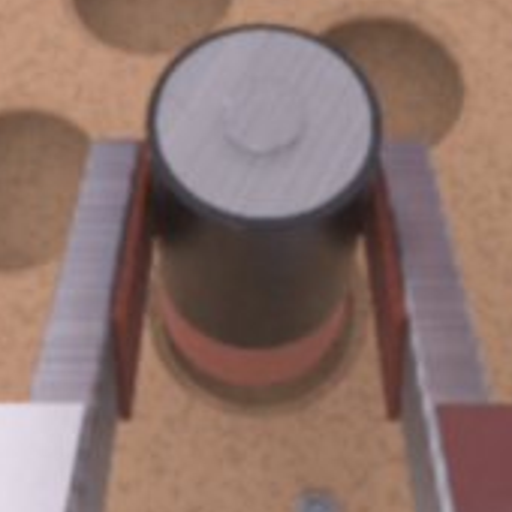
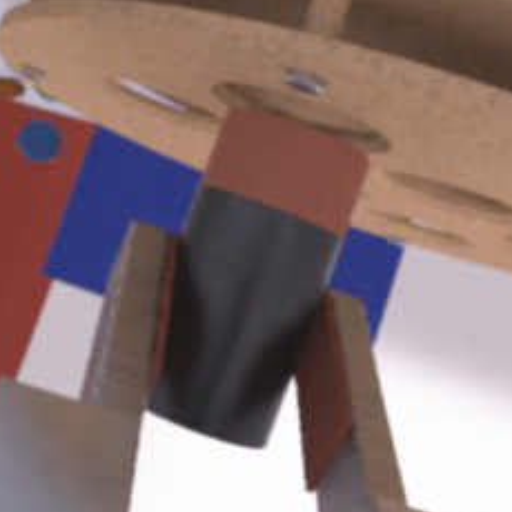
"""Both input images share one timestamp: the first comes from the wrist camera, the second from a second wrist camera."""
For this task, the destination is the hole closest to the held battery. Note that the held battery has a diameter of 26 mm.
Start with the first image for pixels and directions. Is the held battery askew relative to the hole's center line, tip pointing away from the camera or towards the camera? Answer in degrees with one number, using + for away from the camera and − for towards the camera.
-1
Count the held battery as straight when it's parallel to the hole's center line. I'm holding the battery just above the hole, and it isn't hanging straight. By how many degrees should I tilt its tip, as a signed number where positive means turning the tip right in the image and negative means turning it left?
2°
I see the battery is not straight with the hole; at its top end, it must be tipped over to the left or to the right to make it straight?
It must be tipped to the left.
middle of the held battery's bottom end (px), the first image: [252, 294]
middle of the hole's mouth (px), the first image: [258, 304]
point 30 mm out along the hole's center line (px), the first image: [258, 217]
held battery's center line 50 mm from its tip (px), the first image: [264, 119]
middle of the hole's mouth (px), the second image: [300, 119]
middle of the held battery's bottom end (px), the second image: [299, 135]
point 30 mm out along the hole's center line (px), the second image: [243, 288]
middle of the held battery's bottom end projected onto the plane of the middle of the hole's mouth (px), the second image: [303, 121]
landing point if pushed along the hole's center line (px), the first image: [252, 301]
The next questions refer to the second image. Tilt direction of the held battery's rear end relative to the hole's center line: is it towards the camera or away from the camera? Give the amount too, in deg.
away, 1°
